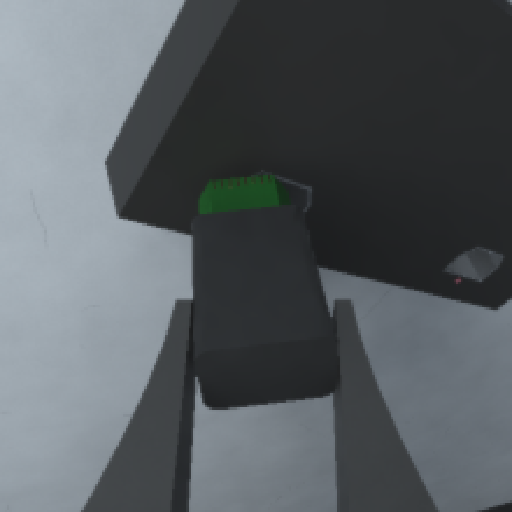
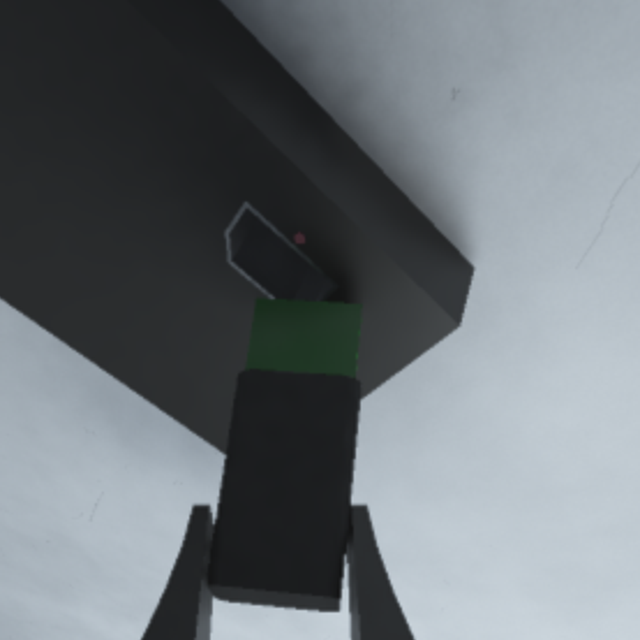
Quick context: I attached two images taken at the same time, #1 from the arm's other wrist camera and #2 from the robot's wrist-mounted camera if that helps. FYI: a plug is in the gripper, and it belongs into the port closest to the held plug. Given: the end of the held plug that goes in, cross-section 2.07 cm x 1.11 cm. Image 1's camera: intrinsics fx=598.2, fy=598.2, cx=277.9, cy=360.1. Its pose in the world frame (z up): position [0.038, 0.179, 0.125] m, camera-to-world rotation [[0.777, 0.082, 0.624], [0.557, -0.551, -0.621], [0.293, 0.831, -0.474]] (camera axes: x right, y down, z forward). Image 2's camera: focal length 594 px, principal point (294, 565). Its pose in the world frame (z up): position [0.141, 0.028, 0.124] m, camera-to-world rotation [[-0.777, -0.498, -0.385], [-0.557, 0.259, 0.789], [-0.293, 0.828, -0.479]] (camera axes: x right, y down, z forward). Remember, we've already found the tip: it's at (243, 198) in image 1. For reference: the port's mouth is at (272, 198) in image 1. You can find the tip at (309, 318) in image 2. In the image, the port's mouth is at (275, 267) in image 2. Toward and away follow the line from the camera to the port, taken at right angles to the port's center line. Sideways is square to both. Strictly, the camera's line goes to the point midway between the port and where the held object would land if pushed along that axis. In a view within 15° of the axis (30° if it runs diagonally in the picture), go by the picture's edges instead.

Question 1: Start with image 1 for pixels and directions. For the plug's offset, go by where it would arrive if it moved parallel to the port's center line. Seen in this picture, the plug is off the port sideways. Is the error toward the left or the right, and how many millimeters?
Toward the left, 6.6 mm

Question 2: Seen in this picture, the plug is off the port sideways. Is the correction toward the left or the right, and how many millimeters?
Toward the right, 6.6 mm

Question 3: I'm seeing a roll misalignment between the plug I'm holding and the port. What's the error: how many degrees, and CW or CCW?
35.6° CCW

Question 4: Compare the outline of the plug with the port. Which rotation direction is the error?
Counterclockwise

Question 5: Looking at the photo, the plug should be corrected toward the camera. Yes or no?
No

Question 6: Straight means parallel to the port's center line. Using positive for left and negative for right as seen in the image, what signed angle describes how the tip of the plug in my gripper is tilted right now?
-5.8°

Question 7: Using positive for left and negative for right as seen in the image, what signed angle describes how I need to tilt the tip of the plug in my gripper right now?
5.8°

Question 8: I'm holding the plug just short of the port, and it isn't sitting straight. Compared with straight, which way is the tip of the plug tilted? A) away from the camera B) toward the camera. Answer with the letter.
A

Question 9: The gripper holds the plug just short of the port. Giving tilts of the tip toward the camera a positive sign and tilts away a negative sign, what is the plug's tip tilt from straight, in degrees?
-17.6°

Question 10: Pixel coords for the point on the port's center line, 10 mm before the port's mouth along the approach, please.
(284, 227)

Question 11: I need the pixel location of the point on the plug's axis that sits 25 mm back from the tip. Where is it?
(252, 260)

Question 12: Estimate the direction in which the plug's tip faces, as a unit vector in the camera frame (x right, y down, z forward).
[-0.11, -0.70, 0.71]

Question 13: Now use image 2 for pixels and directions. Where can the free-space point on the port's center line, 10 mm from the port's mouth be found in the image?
(259, 298)

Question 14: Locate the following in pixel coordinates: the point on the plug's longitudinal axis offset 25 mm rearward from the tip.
(295, 431)

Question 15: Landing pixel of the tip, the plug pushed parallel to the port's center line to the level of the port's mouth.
(315, 305)

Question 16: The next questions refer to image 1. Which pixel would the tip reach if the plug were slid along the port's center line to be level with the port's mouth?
(238, 185)
